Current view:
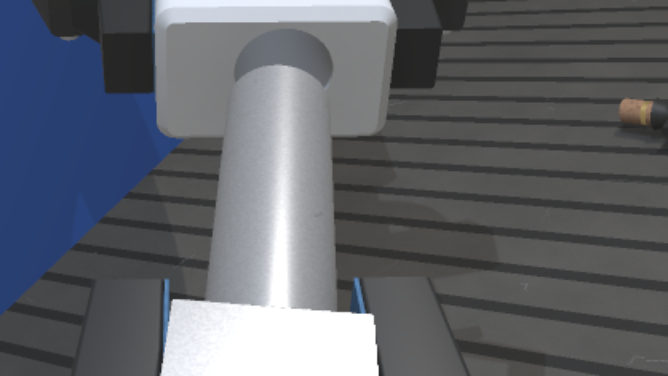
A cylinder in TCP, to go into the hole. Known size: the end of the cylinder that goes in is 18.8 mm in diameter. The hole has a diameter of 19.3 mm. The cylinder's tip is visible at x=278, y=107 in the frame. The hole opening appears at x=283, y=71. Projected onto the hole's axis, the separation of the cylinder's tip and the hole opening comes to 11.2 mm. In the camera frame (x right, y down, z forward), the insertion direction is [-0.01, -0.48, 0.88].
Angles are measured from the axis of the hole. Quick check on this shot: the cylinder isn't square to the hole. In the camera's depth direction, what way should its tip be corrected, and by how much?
Away from the camera, 2°
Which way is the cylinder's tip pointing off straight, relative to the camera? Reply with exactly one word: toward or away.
toward
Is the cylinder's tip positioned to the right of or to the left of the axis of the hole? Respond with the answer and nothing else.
left
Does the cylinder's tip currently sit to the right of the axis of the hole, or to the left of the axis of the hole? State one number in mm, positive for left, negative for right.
2
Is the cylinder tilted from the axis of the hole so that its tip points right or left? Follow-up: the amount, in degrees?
right, 7 degrees
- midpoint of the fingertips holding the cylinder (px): x=259, y=313
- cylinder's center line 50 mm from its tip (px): x=269, y=324
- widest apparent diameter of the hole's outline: 99 px
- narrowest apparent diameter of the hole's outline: 83 px
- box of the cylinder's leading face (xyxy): [227, 65, 329, 146]
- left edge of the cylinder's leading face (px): x=228, y=111
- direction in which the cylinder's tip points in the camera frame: [0.11, -0.53, 0.84]
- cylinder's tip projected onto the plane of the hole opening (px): x=272, y=74
